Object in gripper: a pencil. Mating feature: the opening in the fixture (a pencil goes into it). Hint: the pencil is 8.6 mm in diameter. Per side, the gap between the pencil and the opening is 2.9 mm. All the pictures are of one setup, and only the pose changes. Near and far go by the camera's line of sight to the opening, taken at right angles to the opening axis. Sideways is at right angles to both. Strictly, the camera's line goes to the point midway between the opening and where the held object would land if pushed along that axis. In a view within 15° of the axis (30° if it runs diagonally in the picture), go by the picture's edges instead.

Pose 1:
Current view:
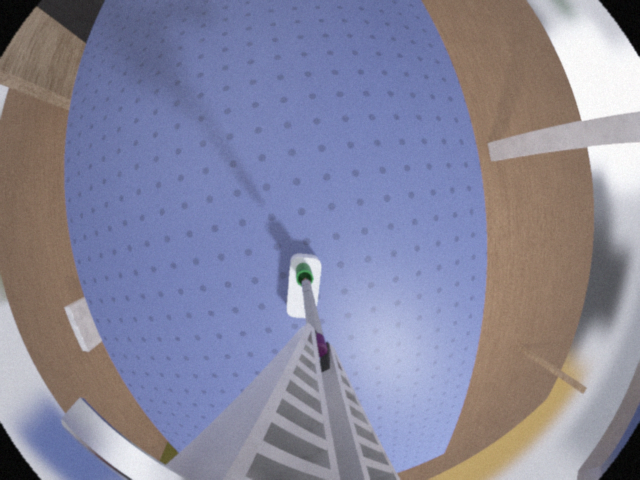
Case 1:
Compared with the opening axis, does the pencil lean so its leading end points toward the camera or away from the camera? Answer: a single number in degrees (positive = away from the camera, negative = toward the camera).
0
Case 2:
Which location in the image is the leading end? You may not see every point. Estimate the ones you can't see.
[305, 278]

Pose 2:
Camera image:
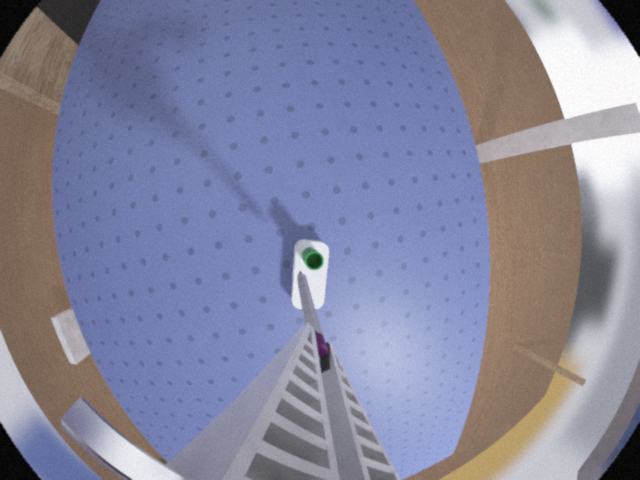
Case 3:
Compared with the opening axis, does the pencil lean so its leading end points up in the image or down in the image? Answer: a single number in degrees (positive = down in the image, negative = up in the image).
-7
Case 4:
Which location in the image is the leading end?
[299, 270]

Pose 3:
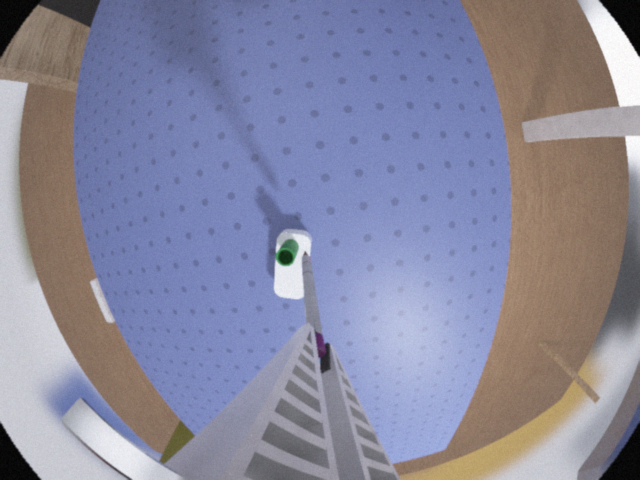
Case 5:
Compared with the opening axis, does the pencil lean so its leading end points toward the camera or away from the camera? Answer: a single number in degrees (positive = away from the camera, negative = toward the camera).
-4
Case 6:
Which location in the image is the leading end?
[305, 250]

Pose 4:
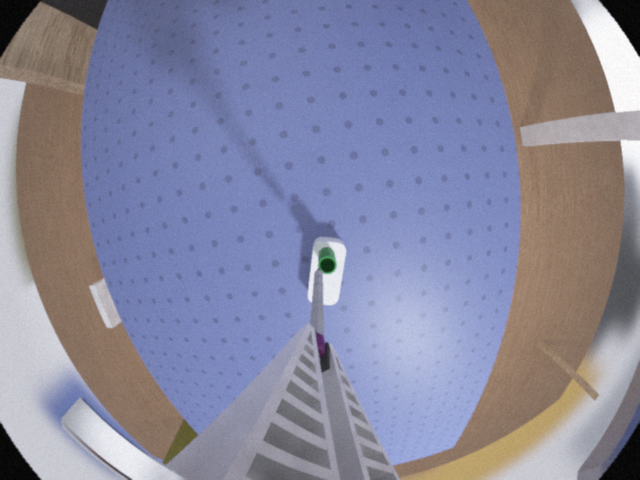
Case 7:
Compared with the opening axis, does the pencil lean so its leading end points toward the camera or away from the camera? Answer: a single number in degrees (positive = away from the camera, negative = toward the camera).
0
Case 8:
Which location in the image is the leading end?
[318, 267]

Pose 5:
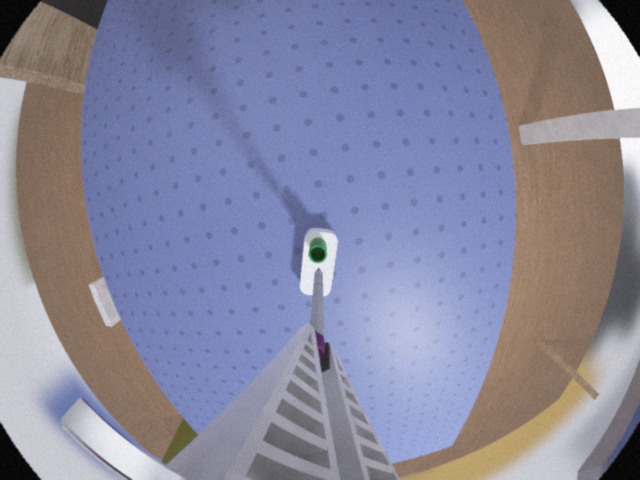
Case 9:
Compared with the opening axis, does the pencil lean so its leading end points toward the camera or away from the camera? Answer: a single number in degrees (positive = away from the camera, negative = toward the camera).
0
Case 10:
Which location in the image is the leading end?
[318, 267]

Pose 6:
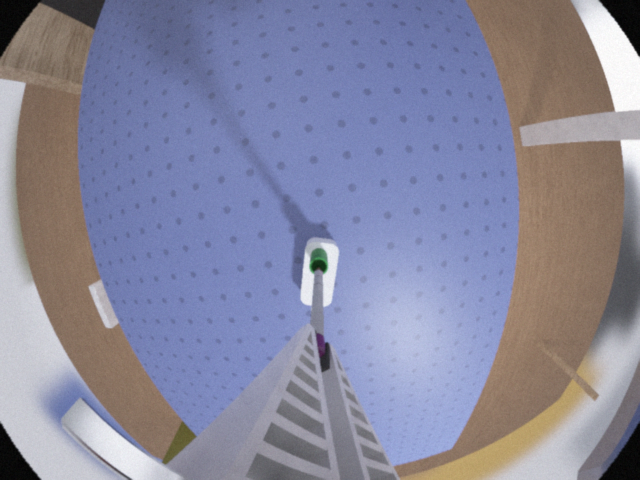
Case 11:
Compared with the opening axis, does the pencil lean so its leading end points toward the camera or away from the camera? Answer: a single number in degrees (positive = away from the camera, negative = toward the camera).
0
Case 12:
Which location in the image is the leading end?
[318, 267]

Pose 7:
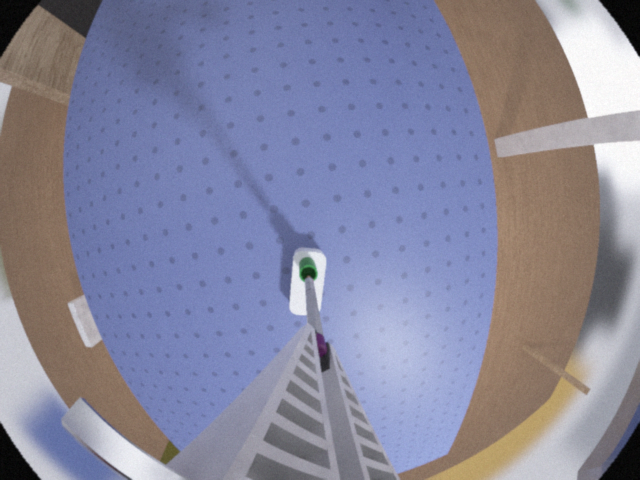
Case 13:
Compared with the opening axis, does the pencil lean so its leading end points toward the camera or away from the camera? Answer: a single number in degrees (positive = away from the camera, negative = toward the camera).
0
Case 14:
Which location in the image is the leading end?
[308, 275]
